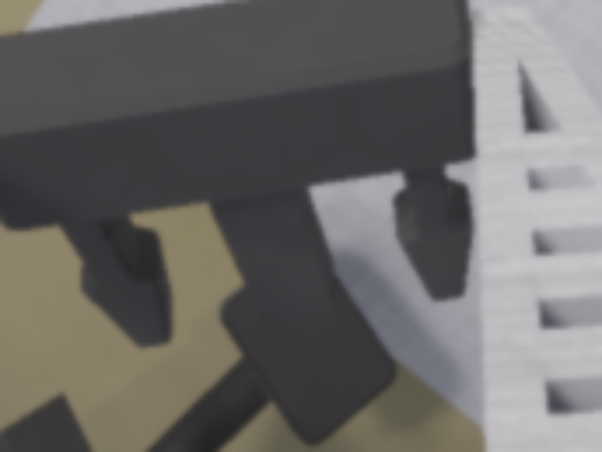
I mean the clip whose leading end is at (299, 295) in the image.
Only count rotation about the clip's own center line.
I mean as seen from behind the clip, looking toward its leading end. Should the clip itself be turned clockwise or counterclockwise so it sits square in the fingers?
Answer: Clockwise
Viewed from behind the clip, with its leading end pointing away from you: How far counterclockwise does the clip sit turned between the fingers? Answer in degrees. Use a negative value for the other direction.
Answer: 5
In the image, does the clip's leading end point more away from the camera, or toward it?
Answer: Away
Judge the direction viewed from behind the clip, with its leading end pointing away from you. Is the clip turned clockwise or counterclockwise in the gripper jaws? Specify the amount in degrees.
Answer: Counterclockwise, 5°
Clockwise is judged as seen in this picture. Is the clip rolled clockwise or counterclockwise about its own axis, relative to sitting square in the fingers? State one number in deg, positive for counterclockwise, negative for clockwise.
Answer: 5
